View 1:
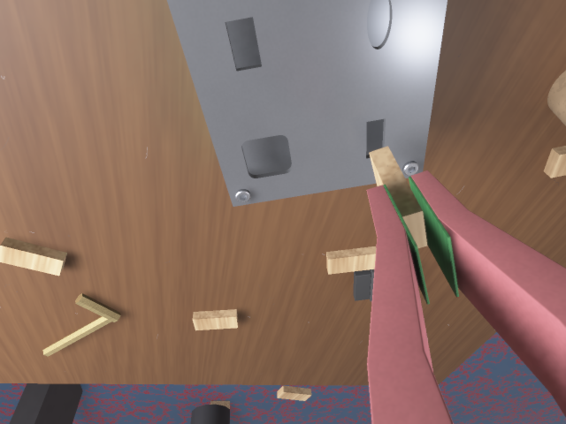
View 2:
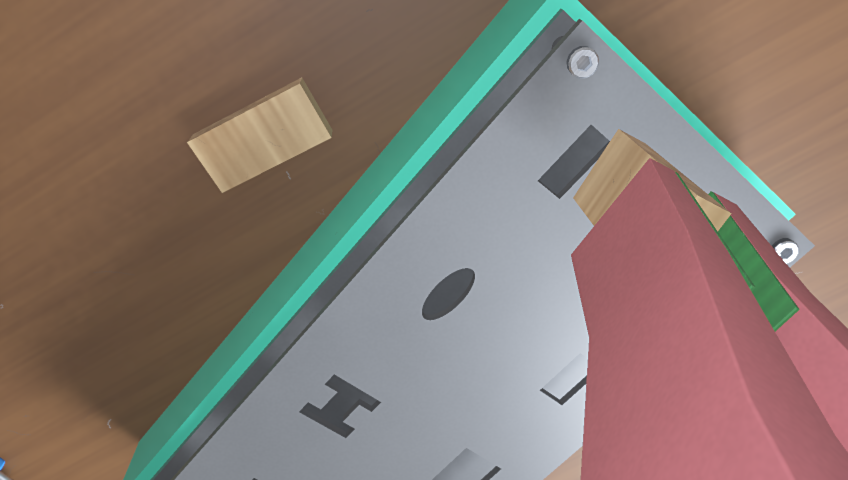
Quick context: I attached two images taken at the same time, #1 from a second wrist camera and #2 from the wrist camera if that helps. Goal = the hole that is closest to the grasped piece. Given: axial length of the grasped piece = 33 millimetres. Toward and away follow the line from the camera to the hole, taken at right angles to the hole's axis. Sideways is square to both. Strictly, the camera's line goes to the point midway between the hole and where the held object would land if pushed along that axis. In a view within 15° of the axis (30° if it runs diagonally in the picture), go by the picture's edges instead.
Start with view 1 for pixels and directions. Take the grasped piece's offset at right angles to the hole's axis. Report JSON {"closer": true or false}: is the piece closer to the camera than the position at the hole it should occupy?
{"closer": false}
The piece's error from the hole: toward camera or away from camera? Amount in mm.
Away from camera, 3.3 mm.
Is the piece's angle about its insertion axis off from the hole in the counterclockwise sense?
Yes.
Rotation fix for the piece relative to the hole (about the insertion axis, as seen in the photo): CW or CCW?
CW
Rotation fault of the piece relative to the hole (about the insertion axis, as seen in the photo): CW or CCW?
CCW
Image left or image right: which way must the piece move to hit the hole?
Image right
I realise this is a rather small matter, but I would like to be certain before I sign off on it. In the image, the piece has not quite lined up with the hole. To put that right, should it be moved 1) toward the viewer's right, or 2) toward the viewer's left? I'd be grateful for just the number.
1
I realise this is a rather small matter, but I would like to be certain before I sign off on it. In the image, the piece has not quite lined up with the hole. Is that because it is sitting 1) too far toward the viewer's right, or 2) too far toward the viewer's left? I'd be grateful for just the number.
2
